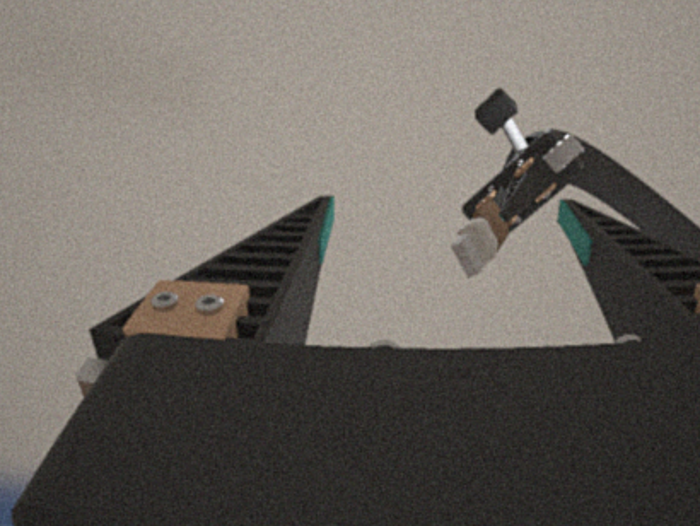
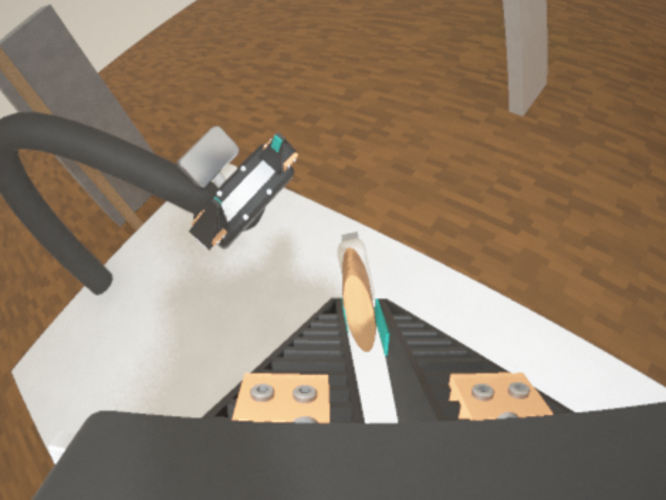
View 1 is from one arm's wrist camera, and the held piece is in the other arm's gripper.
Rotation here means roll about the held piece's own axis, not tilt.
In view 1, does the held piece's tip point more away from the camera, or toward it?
Toward
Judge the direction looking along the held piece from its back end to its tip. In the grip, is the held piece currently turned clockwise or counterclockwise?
Counterclockwise
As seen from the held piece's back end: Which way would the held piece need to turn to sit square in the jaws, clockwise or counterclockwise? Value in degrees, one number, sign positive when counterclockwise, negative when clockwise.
-14
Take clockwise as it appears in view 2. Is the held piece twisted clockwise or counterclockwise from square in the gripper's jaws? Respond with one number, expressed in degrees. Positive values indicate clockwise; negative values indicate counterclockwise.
-14
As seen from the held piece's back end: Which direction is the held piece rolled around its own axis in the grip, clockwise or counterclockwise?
Counterclockwise
